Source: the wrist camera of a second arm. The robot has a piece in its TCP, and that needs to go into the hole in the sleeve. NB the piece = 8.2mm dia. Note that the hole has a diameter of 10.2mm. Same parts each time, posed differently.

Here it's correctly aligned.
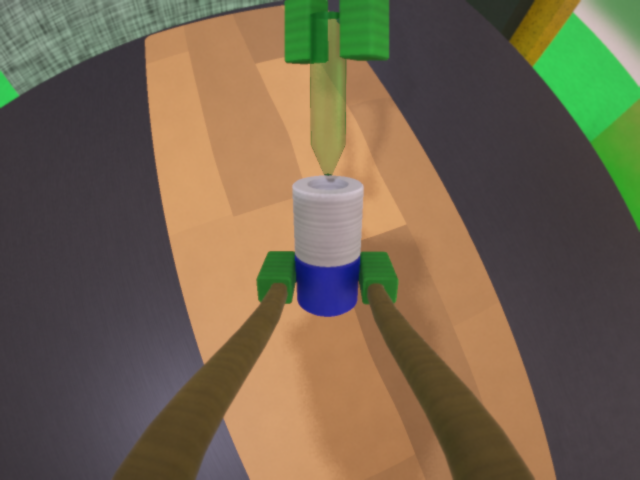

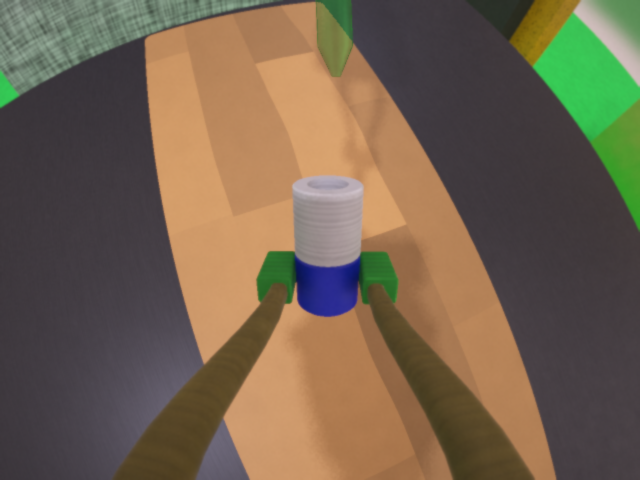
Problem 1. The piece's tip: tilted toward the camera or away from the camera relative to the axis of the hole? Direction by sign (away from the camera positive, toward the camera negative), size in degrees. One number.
-2
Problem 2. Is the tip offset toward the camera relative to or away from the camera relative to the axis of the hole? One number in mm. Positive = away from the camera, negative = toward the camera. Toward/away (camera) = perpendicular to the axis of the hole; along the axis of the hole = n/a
2.0
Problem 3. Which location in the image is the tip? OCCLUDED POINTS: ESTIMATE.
[336, 76]
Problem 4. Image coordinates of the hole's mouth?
[328, 183]
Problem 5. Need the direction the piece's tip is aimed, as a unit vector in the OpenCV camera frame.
[0.03, 0.91, 0.40]

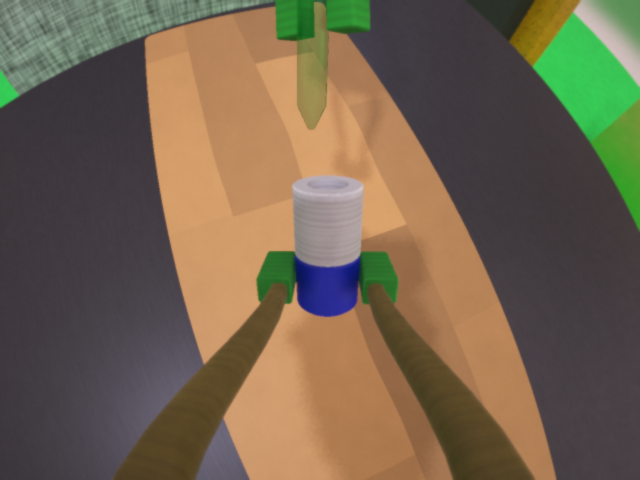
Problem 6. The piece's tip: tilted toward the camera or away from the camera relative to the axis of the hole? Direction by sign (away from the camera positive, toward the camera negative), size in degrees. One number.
16
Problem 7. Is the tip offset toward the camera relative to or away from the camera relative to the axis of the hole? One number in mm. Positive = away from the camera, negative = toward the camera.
19.6
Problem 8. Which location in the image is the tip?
[311, 128]
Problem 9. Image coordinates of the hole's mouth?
[328, 183]
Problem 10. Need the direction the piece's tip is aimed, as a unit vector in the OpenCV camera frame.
[-0.03, 0.74, 0.67]

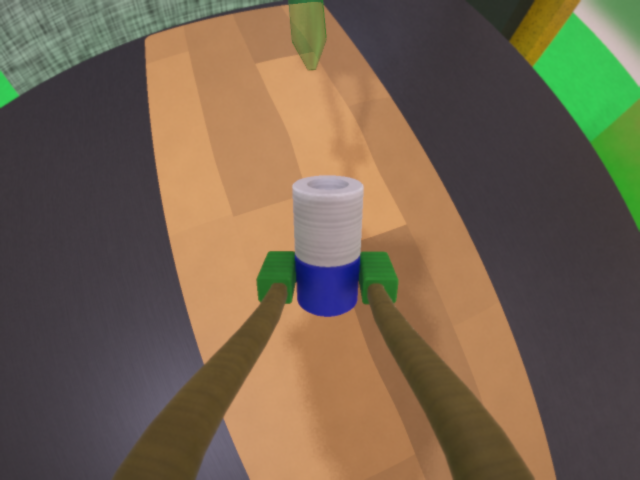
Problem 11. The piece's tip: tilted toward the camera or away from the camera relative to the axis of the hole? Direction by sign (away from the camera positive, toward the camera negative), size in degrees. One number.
-5
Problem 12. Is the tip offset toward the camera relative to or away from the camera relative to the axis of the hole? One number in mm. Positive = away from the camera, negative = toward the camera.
3.1
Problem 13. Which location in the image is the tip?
[311, 69]
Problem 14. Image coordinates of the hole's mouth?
[328, 183]
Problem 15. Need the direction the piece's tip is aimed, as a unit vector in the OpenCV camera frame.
[0.08, 0.93, 0.36]

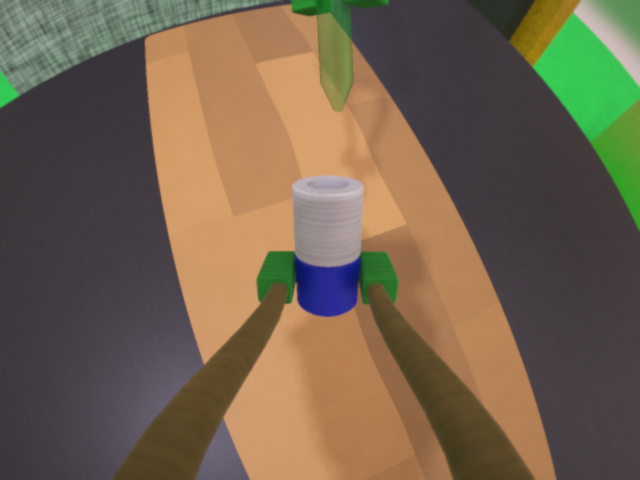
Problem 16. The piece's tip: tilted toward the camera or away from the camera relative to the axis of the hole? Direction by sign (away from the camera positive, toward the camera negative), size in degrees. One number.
-2
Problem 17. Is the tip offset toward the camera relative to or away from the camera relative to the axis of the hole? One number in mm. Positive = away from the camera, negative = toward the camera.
6.2
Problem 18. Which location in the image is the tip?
[338, 111]
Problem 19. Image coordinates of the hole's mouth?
[328, 183]
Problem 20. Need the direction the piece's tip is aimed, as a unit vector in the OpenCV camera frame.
[0.04, 0.92, 0.40]

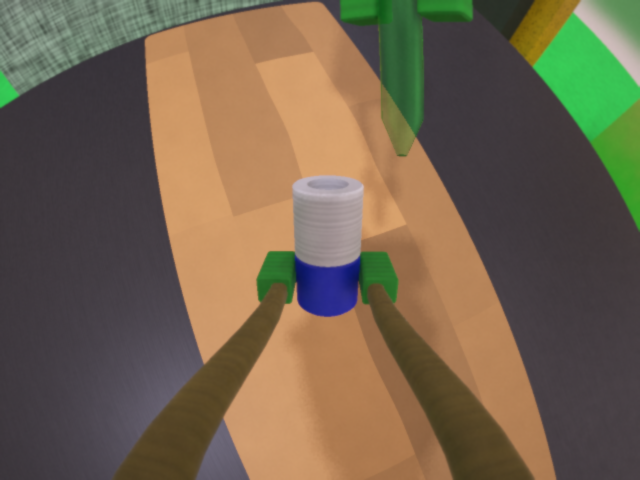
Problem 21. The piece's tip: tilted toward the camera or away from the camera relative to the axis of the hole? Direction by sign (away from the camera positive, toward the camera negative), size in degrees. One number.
0
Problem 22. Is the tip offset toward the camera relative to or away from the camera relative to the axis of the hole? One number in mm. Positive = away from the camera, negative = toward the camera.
-12.3
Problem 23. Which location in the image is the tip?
[401, 155]
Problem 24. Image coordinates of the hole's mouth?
[328, 183]
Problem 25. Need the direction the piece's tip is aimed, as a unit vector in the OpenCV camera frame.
[0.05, 0.90, 0.43]

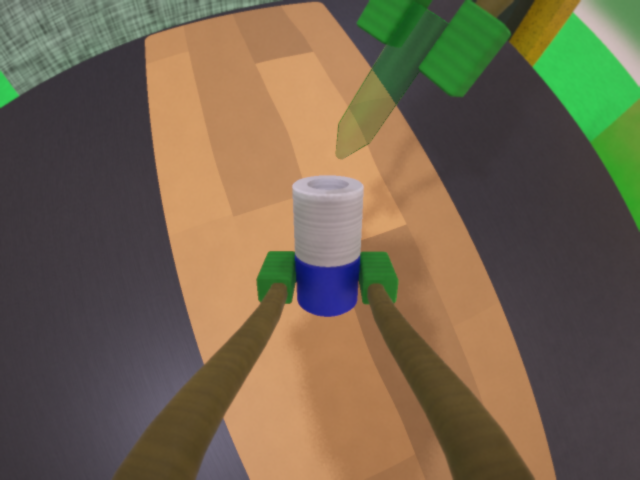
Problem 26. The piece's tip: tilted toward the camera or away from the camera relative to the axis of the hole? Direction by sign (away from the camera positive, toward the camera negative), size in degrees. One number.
24
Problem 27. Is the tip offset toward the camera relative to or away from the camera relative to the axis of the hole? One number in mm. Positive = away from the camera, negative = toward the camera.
-2.0
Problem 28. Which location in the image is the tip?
[339, 156]
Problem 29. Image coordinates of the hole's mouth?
[328, 183]
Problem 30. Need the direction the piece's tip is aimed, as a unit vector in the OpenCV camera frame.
[-0.42, 0.58, 0.70]

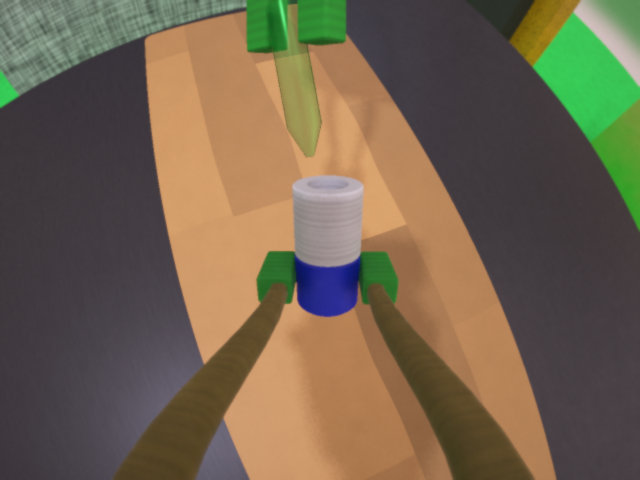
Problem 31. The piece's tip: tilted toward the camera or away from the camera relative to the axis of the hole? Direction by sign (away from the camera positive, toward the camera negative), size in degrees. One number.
-8
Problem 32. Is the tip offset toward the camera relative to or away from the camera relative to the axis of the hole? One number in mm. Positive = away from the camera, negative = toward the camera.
-0.9
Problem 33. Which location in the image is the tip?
[310, 156]
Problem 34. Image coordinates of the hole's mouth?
[328, 183]
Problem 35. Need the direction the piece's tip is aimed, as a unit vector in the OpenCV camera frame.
[0.17, 0.94, 0.29]
